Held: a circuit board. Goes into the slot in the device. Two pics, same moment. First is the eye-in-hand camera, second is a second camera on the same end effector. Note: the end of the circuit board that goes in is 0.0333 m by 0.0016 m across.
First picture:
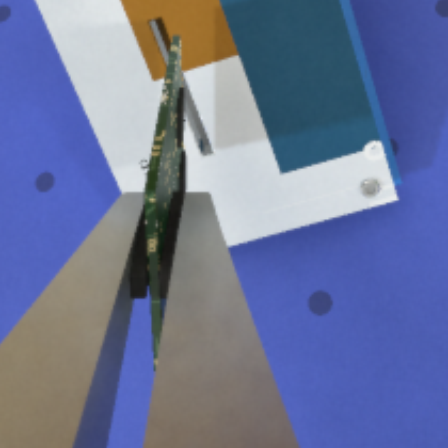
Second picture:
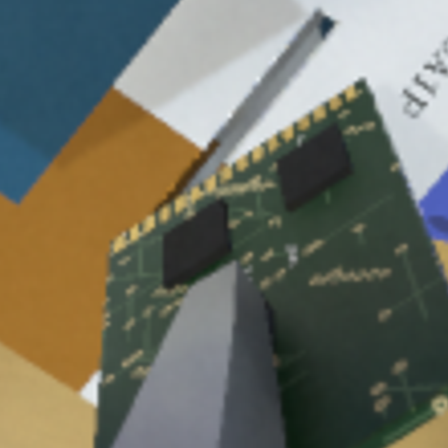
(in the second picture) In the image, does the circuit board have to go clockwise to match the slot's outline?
No.
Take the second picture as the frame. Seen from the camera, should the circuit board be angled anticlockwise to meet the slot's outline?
Yes
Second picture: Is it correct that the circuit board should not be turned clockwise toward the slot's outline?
Yes
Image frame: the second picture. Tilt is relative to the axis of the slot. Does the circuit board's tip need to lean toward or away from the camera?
It needs to lean toward the camera.
